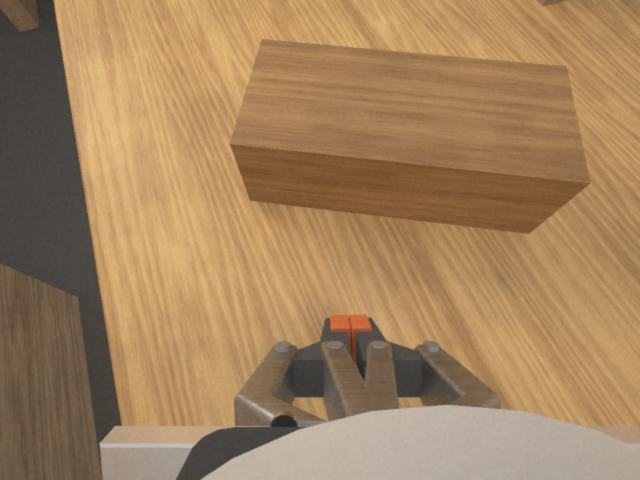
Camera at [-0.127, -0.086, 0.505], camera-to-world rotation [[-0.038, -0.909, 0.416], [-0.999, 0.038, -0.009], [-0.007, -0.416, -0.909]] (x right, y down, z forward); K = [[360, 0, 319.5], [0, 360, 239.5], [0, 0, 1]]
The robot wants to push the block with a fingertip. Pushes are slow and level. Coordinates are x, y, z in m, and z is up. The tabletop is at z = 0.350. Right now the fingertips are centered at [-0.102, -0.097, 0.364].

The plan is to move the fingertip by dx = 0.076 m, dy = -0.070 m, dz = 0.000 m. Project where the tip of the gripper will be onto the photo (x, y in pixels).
[484, 163]

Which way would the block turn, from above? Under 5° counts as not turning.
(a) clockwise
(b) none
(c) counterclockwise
c

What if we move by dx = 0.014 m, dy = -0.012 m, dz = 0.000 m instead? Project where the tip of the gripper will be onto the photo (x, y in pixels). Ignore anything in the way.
[375, 295]

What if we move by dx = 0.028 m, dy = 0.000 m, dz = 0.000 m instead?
[343, 264]

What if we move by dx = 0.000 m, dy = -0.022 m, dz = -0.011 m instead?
[399, 334]

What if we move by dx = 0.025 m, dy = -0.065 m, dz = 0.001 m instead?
[499, 263]
